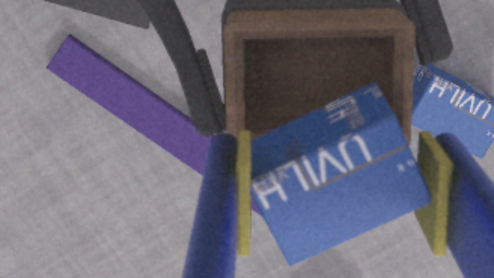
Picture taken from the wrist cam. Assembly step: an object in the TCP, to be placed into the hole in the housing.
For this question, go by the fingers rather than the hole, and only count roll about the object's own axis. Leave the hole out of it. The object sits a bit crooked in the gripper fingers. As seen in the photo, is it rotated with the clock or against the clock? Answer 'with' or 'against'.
against
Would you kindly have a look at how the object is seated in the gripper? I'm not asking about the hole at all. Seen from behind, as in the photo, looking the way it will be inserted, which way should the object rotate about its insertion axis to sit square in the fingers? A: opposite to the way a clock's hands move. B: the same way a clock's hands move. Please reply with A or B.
B
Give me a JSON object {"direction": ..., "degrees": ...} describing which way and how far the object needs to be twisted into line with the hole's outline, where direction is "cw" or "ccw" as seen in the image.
{"direction": "cw", "degrees": 25}
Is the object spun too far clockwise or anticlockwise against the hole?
anticlockwise
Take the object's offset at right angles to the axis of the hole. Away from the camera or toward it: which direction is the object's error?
Away from the camera.
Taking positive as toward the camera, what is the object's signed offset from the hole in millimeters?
-14 mm
